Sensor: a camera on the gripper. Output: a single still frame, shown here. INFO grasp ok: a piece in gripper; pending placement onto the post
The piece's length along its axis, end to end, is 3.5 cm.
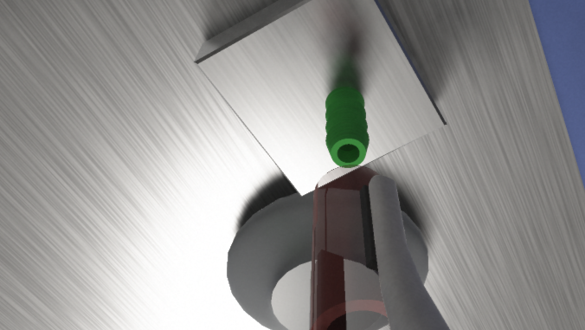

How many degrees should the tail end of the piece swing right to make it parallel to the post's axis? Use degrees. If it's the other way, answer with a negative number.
+0.1

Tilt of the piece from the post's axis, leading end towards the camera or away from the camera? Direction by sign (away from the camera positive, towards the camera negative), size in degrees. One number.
0.0

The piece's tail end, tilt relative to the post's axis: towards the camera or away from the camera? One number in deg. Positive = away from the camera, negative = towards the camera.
0.0

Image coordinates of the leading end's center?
(351, 195)

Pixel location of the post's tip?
(348, 153)

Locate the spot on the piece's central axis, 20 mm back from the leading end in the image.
(355, 264)

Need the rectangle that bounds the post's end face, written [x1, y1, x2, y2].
[330, 138, 365, 167]

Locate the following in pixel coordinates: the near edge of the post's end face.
(347, 138)

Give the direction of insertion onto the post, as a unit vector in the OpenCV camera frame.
[-0.10, -0.51, 0.85]

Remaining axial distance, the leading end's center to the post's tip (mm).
16 mm

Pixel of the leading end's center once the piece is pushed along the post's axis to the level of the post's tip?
(348, 153)
